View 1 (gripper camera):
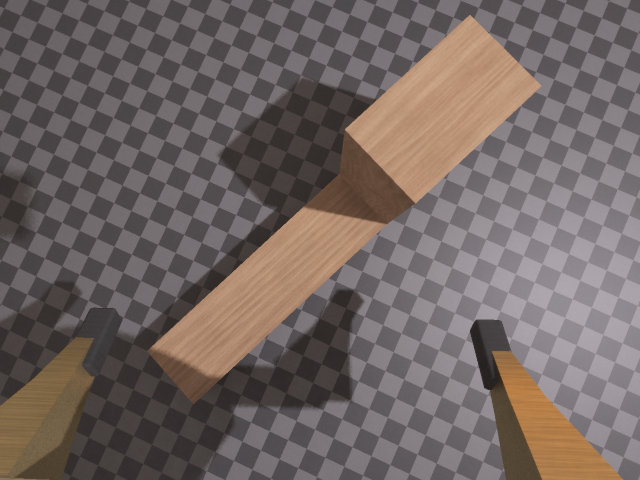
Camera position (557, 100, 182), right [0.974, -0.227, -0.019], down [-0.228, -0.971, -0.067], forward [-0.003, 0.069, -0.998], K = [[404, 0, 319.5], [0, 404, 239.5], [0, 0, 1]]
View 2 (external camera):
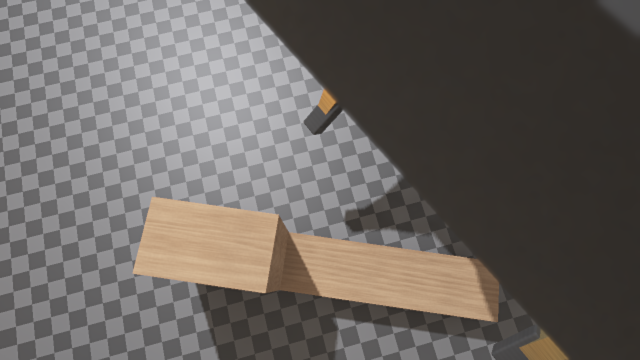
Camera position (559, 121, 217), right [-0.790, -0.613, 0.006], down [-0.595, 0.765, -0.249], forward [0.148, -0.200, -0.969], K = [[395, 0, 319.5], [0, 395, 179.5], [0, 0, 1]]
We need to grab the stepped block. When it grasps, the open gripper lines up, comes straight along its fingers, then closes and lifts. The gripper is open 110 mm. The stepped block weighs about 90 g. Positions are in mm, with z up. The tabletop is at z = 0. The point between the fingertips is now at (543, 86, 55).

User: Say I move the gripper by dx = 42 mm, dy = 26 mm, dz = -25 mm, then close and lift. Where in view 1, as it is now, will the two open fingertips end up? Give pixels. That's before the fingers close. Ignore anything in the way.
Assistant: (247, 214) and (538, 222)

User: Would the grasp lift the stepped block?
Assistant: No.

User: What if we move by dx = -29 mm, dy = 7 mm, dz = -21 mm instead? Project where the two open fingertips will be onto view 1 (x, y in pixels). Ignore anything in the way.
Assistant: (69, 305) and (367, 314)

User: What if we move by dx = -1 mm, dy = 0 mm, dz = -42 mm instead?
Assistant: (169, 302) and (433, 310)

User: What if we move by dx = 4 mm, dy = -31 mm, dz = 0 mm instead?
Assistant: (152, 407) and (511, 420)

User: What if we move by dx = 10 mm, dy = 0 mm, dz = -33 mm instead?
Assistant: (188, 298) and (467, 306)

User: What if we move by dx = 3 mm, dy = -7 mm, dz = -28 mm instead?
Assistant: (169, 320) and (458, 329)
